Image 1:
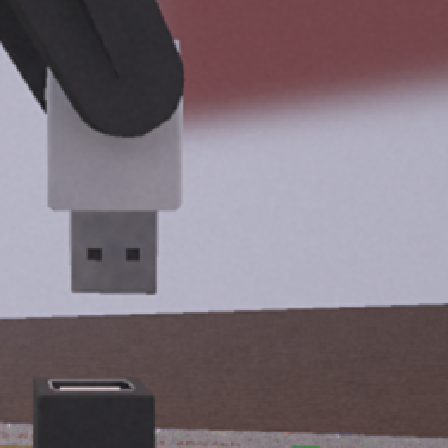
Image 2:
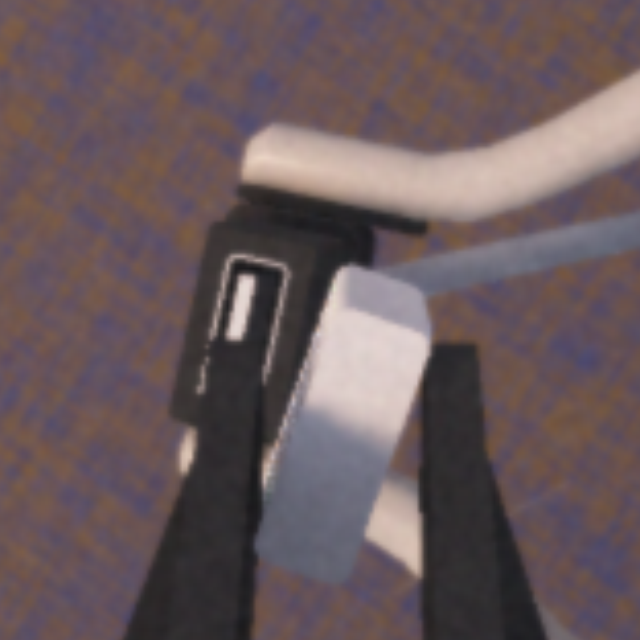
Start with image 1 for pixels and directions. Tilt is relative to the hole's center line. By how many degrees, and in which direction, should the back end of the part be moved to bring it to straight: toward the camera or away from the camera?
10°, away from the camera
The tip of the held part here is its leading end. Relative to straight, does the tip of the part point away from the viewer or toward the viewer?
away
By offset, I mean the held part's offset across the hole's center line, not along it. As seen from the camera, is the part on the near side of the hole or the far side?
near
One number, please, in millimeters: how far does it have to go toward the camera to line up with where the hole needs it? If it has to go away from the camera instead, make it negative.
-11.7 mm
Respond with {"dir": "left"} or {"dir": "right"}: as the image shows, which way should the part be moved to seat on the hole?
{"dir": "left"}
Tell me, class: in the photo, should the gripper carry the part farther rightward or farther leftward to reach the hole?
It should carry it farther leftward.
